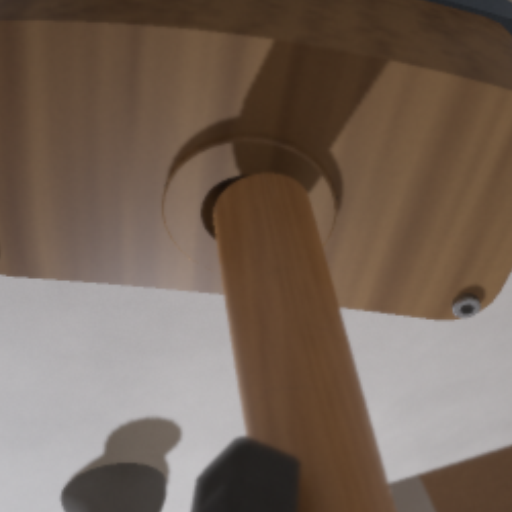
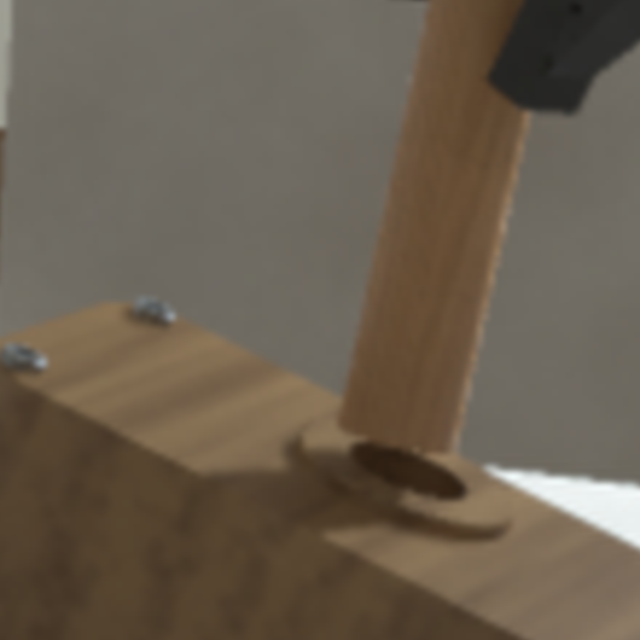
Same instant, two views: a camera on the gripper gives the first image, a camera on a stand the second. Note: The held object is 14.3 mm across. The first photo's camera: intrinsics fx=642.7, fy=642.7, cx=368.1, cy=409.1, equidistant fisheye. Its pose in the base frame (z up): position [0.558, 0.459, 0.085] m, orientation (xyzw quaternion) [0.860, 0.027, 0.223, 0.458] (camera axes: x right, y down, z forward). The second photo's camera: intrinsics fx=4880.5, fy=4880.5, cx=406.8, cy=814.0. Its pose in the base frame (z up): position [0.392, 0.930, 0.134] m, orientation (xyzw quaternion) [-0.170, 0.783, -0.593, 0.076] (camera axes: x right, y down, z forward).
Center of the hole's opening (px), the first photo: [248, 214]
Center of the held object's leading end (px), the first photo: [262, 210]
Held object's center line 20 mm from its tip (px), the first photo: [283, 316]
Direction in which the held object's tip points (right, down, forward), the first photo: [-0.24, -0.86, 0.46]
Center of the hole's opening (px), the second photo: [408, 470]
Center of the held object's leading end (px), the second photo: [396, 437]
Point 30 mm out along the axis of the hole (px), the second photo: [499, 241]
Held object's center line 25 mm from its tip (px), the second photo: [441, 230]
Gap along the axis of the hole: 4.4 mm
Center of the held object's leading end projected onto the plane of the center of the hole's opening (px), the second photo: [383, 470]
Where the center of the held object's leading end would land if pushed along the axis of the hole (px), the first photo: [263, 193]
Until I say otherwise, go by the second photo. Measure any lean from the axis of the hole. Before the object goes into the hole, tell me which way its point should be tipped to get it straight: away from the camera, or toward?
Away
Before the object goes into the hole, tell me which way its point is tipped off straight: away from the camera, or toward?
Toward
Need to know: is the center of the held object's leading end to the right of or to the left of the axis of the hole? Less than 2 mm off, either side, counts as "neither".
Left
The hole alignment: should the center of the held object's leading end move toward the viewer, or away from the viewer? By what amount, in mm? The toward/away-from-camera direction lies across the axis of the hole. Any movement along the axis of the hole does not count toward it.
Away, 3.8 mm
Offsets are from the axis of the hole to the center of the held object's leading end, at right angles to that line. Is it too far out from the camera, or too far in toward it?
Too far in toward the camera, 3.8 mm.
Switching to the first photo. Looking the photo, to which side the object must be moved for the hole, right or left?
Left
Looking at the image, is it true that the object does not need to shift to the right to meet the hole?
Yes
